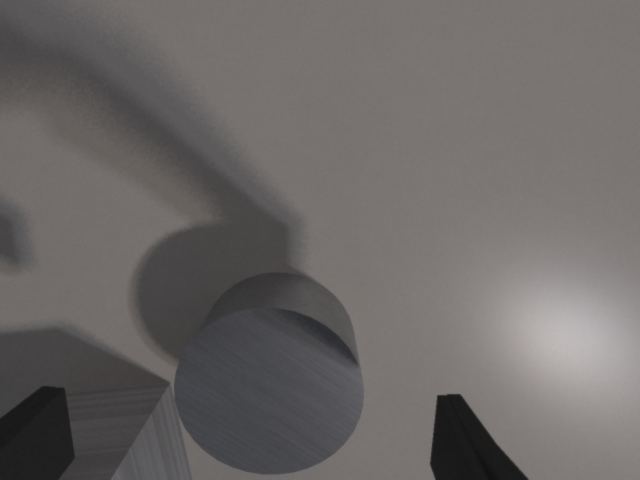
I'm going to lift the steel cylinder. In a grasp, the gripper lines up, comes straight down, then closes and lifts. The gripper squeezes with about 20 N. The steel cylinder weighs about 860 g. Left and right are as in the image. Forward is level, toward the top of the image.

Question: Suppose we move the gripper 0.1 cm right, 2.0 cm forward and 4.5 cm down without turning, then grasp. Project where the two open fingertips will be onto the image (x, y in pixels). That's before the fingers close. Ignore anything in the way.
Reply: (141, 291) and (406, 296)

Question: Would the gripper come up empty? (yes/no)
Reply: yes
